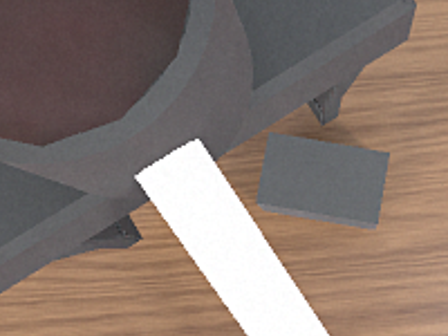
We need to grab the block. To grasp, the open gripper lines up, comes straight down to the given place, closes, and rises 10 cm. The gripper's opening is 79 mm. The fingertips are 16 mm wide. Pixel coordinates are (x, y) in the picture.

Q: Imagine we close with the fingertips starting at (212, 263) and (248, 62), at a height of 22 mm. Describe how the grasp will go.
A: The fingers miss it, and close on air.
